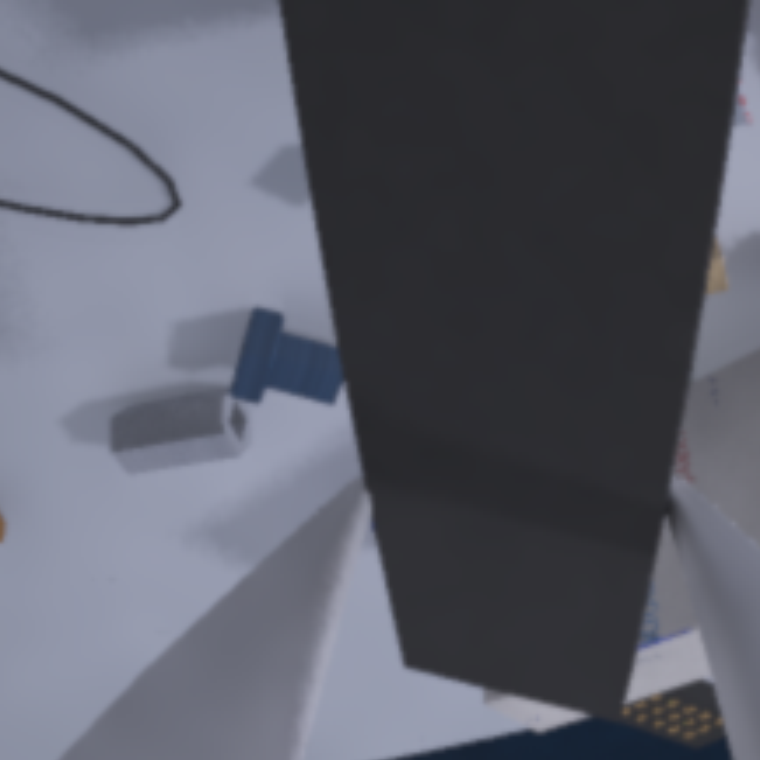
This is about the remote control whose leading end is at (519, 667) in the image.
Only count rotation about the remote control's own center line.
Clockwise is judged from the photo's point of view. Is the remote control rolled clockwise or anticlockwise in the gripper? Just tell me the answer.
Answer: clockwise
